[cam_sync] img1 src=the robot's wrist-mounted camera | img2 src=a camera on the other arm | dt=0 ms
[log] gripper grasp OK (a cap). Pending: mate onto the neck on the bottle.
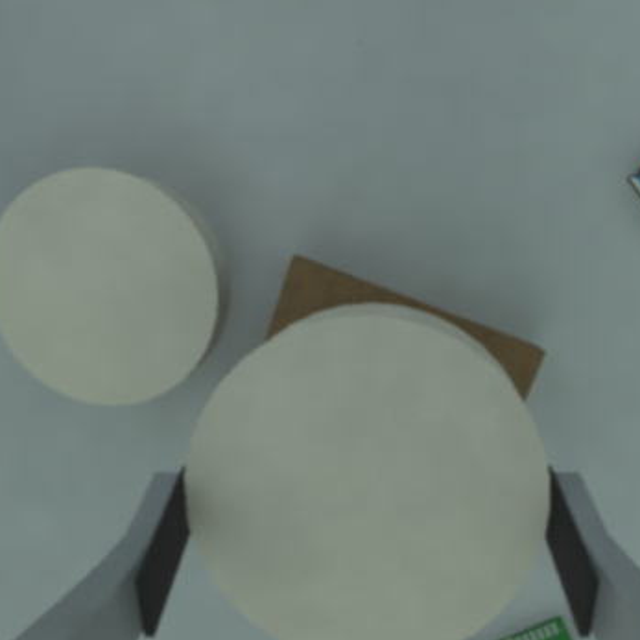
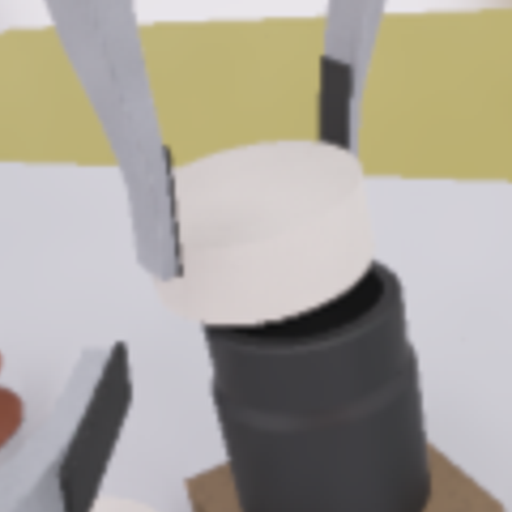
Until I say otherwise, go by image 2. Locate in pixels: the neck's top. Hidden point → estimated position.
[300, 296]
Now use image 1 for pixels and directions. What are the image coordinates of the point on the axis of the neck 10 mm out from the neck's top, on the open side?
[378, 525]
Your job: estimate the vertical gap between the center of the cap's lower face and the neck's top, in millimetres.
6.6
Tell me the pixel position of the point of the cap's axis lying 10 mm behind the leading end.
[368, 484]
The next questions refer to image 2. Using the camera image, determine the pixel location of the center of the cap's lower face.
[265, 263]
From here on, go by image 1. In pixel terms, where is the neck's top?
[377, 505]
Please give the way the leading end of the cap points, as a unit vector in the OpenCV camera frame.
[0.07, -0.32, 0.95]
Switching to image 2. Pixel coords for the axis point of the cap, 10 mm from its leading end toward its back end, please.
[255, 223]
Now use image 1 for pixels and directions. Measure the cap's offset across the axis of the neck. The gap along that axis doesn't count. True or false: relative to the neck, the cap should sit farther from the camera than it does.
True
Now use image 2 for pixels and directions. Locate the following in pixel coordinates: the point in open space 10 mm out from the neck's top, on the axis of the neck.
[293, 255]
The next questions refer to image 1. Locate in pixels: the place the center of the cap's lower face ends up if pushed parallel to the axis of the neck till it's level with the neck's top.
[372, 455]
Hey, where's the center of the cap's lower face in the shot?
[372, 465]
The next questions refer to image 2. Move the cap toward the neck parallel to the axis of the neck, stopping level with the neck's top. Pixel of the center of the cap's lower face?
[270, 289]
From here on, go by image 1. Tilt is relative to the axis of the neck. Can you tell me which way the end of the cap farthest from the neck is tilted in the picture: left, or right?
Left
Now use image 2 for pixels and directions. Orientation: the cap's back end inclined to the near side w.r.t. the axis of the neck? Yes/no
yes
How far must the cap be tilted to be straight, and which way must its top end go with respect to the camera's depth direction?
3 degrees, top end away from the camera
